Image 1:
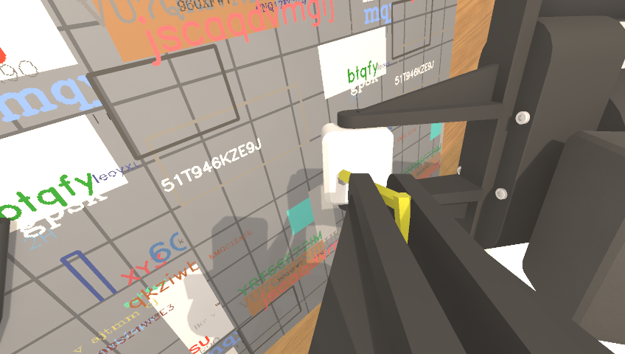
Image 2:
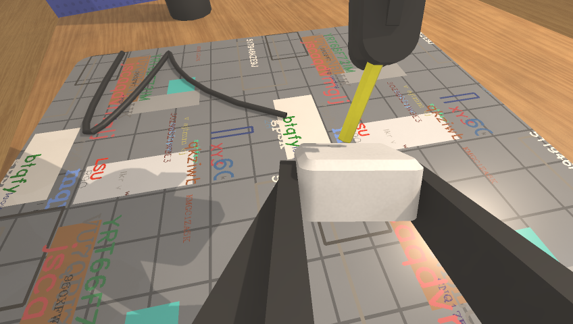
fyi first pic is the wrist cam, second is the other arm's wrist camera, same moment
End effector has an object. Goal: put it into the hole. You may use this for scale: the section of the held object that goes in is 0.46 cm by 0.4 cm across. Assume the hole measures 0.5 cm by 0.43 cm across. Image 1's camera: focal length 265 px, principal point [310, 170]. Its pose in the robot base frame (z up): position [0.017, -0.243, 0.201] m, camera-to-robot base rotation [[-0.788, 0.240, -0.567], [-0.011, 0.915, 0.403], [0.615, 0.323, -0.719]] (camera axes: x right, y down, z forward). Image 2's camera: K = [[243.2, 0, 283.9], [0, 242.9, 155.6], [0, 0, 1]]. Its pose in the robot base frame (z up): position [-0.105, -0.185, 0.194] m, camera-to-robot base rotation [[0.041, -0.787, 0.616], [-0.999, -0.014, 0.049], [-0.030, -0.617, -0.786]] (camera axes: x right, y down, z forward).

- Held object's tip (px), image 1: [343, 174]
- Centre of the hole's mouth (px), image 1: [343, 180]
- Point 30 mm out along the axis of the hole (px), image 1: [354, 223]
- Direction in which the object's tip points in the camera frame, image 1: [-0.23, -0.15, 0.96]
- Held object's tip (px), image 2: [344, 140]
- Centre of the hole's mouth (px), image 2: [334, 146]
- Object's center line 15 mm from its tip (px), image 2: [362, 94]
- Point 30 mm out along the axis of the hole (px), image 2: [339, 45]
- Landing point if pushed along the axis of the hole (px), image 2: [344, 146]
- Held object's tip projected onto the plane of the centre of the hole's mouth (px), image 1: [342, 172]

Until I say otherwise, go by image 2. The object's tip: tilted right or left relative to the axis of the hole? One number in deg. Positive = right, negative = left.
-16.6

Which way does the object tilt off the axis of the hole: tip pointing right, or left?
Left

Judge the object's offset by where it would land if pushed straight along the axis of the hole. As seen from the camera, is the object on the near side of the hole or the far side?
far

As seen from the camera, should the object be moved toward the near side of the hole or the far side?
near

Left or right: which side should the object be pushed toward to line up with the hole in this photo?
left

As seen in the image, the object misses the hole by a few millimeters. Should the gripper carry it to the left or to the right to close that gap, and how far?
To the left, 3.1 mm

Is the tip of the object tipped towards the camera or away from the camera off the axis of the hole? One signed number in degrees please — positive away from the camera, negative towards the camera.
+11.0

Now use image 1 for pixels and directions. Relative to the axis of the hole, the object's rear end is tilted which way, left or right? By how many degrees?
Right, 17.0°

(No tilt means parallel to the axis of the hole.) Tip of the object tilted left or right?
Left

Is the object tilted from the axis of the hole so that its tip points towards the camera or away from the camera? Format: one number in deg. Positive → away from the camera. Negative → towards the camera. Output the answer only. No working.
+10.5

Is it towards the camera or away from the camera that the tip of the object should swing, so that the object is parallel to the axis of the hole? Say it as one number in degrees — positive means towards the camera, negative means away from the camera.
+10.5
